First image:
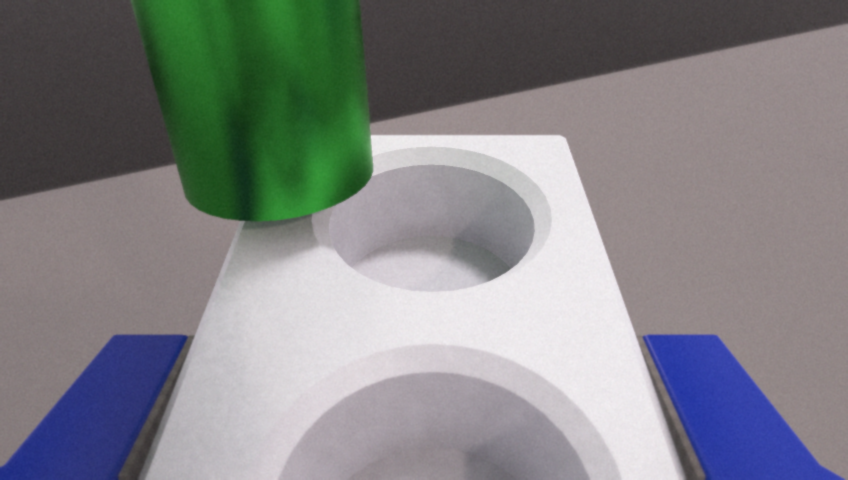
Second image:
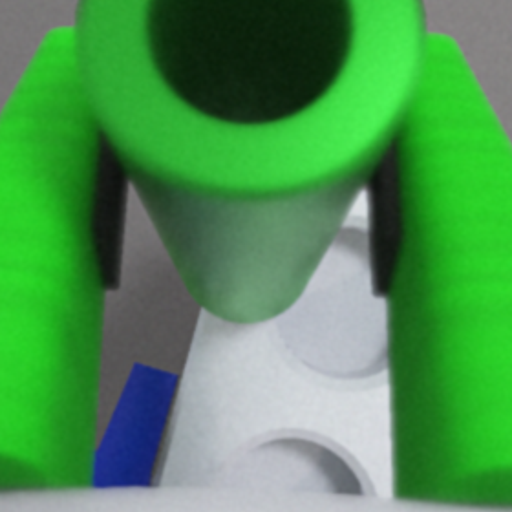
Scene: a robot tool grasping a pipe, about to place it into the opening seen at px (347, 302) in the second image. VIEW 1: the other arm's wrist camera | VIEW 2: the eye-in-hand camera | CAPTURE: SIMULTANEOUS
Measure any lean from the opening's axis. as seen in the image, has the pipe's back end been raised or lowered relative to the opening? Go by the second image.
it's been raised.

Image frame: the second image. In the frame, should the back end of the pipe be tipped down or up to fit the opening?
down

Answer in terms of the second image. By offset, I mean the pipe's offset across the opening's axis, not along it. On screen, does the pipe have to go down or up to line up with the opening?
Down

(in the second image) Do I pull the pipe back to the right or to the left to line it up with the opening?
right
